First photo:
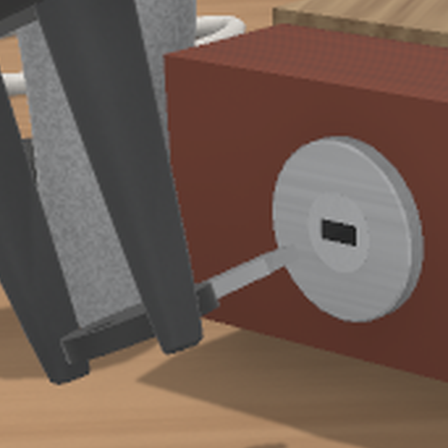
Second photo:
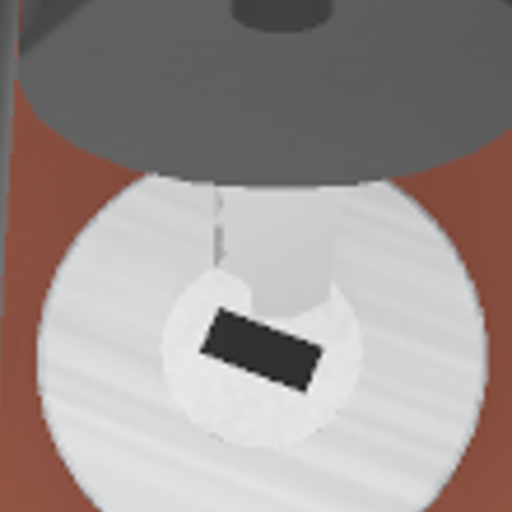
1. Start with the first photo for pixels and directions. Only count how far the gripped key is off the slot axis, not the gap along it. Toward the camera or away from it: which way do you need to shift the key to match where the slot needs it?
Toward
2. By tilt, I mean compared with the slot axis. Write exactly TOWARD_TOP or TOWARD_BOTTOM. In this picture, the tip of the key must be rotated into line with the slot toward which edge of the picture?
TOWARD_BOTTOM
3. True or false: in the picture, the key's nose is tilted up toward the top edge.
True
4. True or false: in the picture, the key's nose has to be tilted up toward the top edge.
False
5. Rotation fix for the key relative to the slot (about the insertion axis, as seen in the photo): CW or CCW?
CW
